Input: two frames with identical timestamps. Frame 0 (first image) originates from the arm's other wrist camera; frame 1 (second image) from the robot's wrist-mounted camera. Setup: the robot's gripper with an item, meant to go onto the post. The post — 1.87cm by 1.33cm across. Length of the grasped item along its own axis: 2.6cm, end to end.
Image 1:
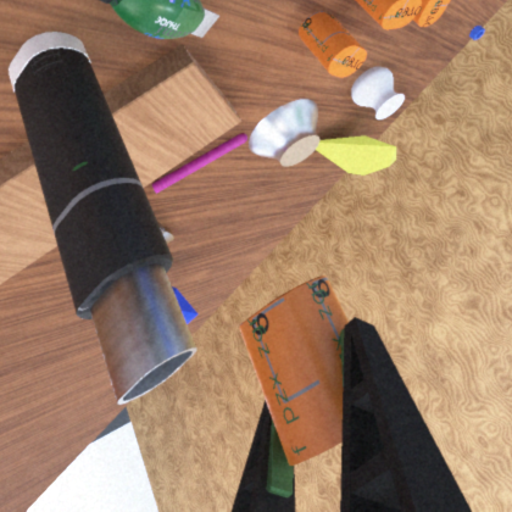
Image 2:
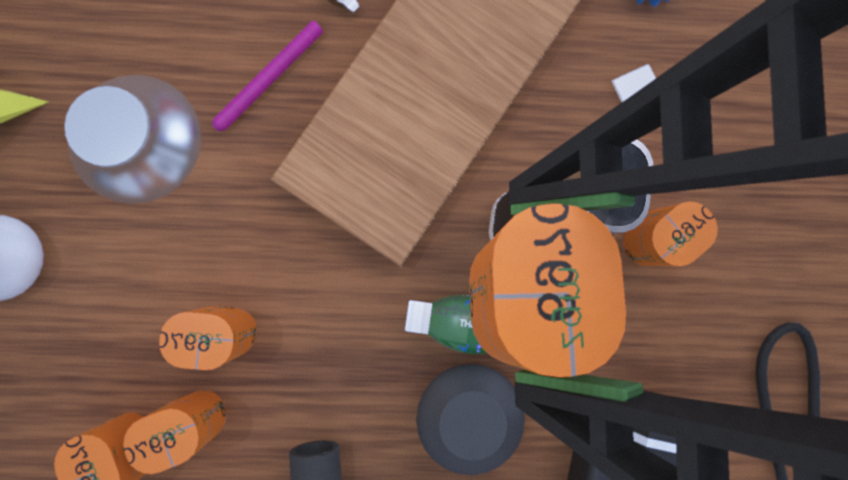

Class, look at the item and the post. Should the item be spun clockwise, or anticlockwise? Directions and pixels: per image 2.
clockwise
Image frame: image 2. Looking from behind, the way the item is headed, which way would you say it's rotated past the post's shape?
Counterclockwise.
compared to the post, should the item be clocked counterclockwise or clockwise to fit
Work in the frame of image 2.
clockwise
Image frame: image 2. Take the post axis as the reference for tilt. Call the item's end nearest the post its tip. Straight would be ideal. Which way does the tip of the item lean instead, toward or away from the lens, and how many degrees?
Toward the lens, 2°
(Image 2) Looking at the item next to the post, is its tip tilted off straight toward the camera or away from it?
Its tip is tilted off toward the camera.
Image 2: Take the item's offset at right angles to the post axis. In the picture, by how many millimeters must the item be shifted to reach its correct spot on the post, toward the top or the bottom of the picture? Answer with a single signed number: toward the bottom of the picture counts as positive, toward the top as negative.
-18 mm
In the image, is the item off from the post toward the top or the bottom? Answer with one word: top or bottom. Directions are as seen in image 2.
bottom
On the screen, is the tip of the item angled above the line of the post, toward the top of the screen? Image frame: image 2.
No
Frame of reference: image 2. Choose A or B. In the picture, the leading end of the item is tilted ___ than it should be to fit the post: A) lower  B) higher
A
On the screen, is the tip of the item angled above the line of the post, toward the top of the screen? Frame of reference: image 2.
No
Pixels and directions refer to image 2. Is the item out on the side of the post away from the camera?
No
